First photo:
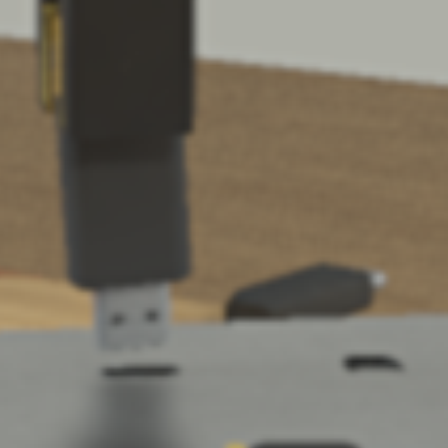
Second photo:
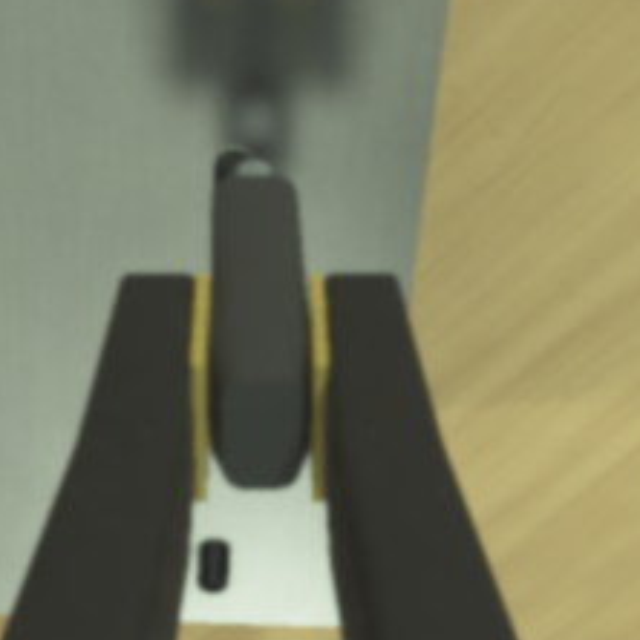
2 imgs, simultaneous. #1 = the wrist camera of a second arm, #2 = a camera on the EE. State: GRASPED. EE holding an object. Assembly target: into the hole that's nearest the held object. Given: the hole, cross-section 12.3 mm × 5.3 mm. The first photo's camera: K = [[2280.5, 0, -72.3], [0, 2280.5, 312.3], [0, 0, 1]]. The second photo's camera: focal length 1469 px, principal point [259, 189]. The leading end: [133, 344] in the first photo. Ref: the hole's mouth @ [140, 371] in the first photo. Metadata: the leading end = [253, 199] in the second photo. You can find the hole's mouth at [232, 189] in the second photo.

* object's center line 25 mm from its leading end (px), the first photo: [123, 182]
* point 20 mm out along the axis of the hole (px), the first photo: [140, 241]
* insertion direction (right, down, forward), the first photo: [0.02, 0.96, 0.26]
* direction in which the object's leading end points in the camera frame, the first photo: [0.08, 0.96, 0.25]
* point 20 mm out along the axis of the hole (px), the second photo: [230, 273]
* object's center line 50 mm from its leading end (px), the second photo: [261, 432]
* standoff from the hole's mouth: 3.4 mm
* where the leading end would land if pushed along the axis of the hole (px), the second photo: [253, 186]
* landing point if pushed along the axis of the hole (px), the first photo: [133, 366]
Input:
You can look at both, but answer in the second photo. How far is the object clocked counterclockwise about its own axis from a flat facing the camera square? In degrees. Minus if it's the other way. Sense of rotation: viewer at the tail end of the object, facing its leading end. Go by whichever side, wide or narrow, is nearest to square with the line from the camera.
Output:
-1.5
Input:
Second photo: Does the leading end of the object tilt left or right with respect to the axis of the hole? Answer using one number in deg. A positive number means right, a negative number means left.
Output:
-1.0
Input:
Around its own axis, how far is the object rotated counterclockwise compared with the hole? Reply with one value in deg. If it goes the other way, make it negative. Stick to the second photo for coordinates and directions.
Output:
3.0
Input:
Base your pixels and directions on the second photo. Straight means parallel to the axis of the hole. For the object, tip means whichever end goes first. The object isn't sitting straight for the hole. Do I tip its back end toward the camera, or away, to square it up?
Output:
Away
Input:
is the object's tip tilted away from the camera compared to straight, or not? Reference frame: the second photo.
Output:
yes
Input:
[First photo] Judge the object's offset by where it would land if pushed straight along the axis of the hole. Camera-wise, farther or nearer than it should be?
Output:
Farther
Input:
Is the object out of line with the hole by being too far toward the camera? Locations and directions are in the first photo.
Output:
No
